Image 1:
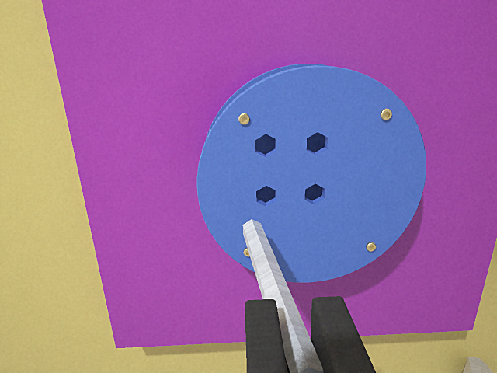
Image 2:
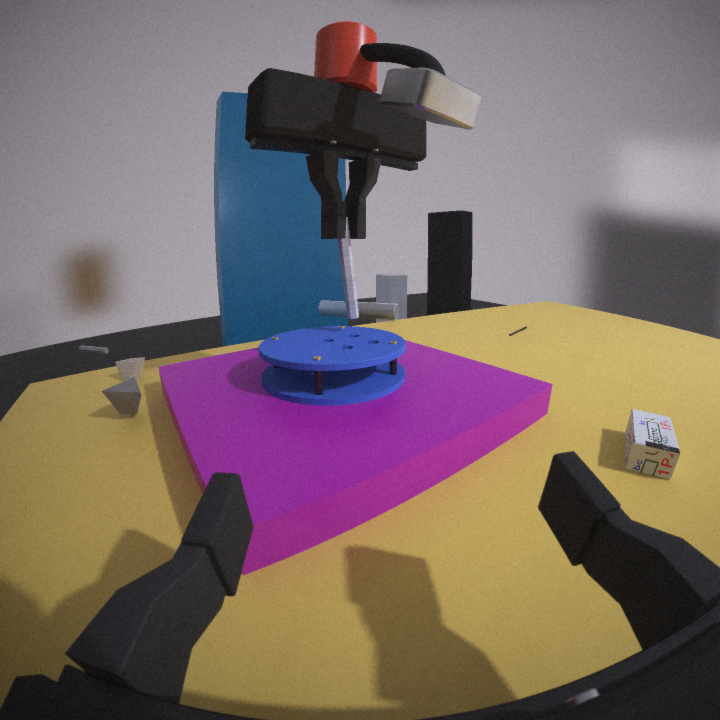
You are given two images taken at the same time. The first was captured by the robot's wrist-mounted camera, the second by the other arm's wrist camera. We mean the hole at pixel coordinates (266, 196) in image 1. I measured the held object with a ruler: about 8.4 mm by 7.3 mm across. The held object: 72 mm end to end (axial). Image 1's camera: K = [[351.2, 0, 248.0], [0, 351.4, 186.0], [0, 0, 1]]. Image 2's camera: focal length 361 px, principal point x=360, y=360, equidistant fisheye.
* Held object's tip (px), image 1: x=251, y=228
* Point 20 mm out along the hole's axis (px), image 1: x=271, y=217
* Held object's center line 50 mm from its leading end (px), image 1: x=282, y=312
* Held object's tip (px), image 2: x=353, y=317
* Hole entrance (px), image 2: x=353, y=335
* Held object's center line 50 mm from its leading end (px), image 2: x=345, y=249
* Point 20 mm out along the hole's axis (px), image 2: x=352, y=307
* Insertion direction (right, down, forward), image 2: [0.01, 0.95, 0.30]
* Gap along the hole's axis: 10.8 mm
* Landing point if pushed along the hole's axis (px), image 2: x=353, y=332
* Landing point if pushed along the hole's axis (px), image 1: x=250, y=216
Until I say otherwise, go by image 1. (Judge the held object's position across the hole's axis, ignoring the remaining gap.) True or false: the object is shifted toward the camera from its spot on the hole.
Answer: False
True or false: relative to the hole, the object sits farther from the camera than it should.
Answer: True
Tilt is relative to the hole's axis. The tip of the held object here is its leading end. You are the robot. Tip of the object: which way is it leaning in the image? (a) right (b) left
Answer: b
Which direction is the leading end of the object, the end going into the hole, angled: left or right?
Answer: left
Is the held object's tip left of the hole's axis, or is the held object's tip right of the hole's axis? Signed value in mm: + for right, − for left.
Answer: -8.1
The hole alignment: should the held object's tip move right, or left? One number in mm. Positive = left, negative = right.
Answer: -8.1
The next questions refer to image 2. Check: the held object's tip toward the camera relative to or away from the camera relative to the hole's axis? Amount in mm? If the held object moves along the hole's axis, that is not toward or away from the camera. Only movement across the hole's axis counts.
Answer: Away, 11.7 mm
